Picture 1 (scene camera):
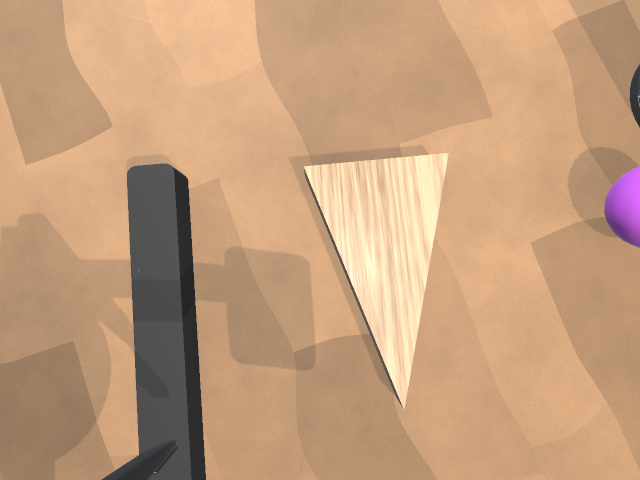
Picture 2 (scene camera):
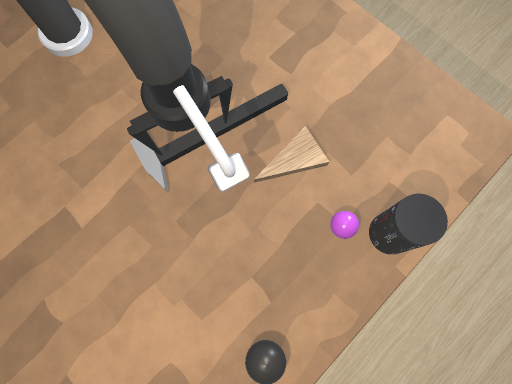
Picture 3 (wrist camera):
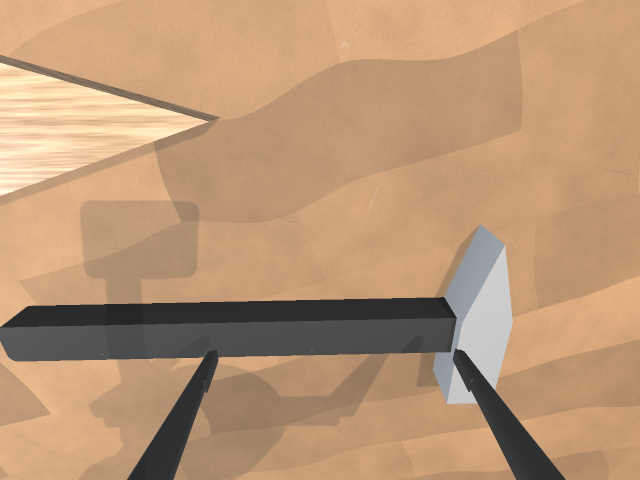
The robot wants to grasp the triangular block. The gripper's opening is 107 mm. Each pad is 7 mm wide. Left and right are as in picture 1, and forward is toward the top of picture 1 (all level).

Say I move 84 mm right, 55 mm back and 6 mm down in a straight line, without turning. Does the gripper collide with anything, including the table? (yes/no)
no
